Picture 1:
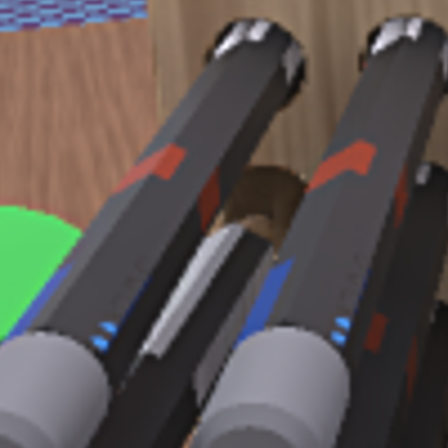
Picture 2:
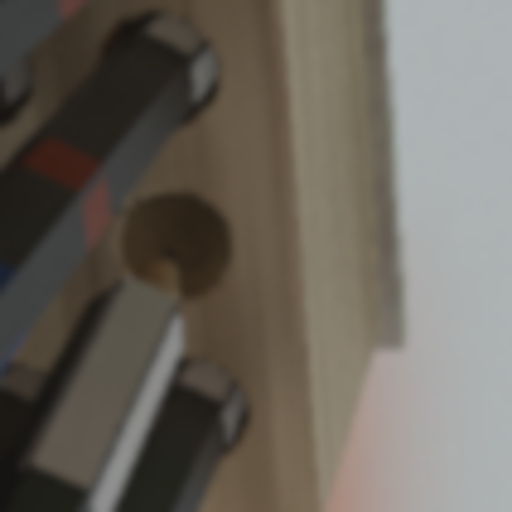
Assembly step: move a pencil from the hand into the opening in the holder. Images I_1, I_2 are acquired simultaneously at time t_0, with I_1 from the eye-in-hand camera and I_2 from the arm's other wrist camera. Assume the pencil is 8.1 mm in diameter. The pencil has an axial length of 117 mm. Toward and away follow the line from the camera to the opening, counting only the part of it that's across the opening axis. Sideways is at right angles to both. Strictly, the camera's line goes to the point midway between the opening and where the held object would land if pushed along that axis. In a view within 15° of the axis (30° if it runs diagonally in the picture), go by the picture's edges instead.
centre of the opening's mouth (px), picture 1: (268, 210)
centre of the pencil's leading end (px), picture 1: (267, 215)
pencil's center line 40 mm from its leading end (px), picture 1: (161, 381)
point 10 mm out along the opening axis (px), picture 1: (248, 250)
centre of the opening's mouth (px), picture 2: (175, 246)
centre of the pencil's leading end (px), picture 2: (168, 254)
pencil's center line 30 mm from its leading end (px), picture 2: (86, 423)
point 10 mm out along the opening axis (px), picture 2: (149, 288)
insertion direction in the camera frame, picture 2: [-0.02, -0.33, 0.95]
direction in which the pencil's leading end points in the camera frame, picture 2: [-0.03, -0.39, 0.92]
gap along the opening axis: 1.6 mm
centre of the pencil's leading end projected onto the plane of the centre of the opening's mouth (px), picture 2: (172, 247)
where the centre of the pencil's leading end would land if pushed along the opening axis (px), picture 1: (270, 209)

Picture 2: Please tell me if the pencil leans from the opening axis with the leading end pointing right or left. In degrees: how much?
left, 2.4°

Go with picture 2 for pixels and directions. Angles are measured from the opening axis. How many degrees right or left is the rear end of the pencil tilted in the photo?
2.4° right.

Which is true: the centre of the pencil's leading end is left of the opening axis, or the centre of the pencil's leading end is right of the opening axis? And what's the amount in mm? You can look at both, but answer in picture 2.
left, 0.1 mm

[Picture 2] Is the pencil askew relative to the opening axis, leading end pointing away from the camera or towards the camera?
towards

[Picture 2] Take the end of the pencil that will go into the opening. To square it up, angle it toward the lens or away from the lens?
Away from the lens

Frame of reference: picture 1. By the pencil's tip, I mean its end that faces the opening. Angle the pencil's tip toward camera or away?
toward

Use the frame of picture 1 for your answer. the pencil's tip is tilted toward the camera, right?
no
